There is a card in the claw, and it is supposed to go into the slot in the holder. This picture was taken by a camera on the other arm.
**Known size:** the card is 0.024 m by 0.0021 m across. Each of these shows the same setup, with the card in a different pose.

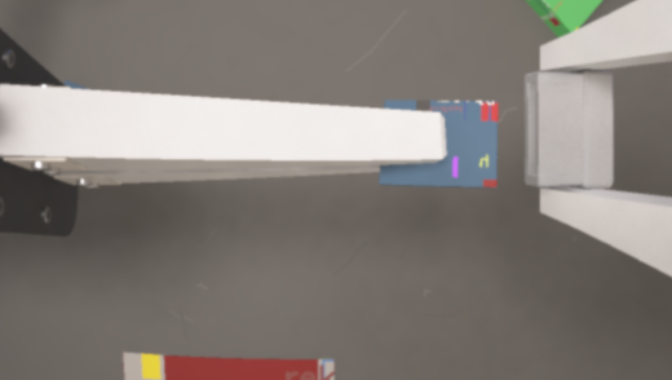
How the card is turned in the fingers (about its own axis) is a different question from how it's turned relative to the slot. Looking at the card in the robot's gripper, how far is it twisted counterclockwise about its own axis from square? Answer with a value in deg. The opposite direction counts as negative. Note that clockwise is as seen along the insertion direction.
2

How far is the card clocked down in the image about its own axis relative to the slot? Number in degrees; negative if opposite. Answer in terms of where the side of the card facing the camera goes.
-14

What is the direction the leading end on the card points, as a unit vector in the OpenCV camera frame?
[1.00, 0.02, -0.09]

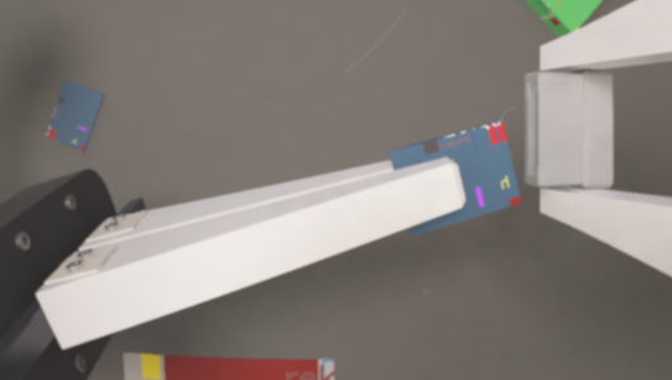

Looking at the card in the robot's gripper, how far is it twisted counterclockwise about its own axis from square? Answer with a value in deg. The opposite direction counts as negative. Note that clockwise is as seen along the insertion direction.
4

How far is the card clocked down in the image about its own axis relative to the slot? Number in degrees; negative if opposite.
5

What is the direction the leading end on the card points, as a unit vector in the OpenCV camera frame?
[0.95, -0.26, 0.16]

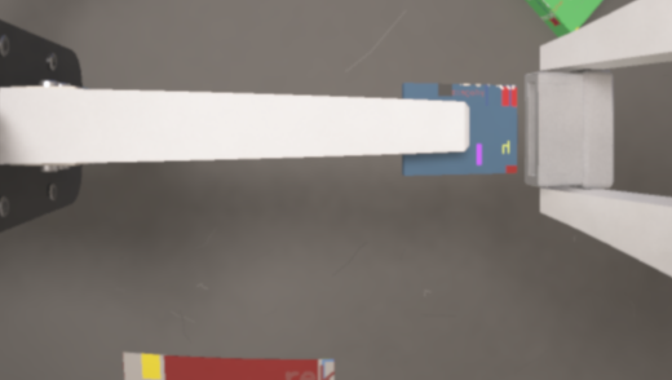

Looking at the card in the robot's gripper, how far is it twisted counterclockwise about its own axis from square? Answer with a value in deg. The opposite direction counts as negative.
0

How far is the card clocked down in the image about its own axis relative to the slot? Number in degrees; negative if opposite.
0

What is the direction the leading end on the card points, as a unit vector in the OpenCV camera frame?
[0.95, 0.00, 0.30]

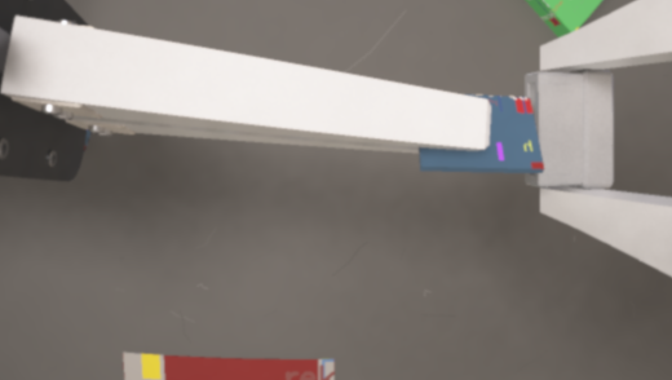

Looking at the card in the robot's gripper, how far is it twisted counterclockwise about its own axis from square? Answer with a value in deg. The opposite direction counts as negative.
30

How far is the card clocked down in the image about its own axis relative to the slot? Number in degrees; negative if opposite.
-37

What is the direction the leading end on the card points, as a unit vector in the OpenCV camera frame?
[0.98, 0.04, 0.17]

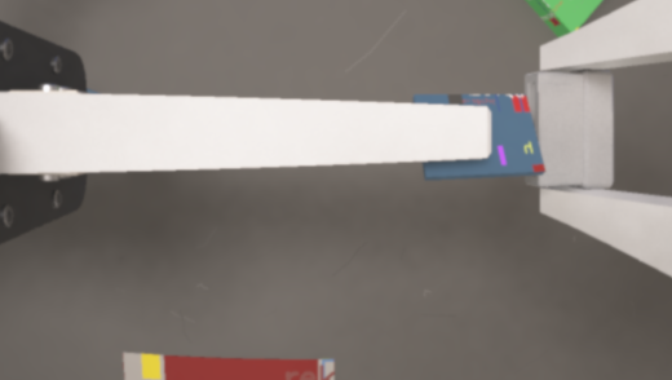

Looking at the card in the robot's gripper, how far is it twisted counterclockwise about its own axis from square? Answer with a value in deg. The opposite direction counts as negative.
31

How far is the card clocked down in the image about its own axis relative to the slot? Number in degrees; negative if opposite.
-31

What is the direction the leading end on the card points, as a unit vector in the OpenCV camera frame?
[0.96, -0.02, 0.27]

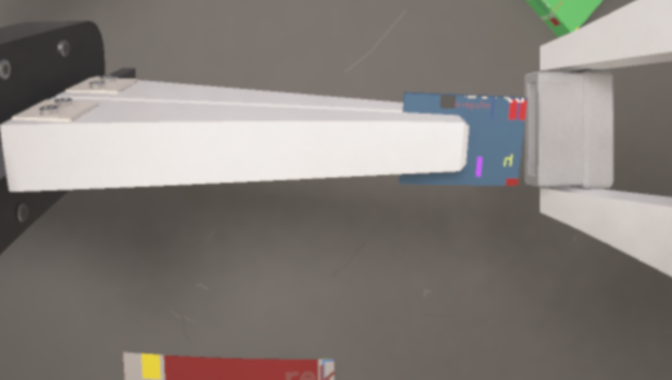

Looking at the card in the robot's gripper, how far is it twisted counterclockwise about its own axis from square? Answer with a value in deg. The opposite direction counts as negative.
0

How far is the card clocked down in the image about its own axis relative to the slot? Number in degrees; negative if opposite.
16

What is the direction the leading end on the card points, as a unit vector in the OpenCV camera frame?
[0.98, 0.03, 0.17]

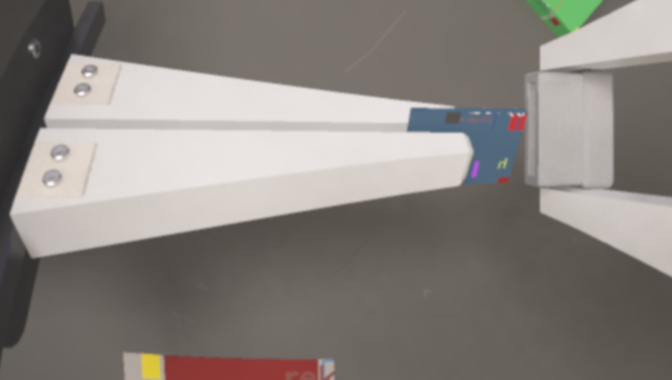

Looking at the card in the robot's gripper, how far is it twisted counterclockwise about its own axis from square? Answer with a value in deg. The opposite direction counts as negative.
8

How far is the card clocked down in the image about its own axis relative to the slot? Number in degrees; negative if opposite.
34

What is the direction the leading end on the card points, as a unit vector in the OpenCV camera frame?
[0.95, 0.00, 0.30]

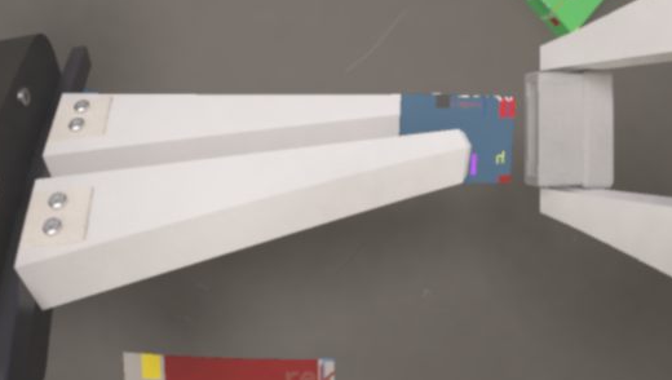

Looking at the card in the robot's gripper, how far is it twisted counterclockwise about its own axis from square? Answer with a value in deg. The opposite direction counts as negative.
30

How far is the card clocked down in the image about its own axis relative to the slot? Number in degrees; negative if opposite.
9

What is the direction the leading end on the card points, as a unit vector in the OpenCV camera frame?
[0.95, 0.01, 0.30]
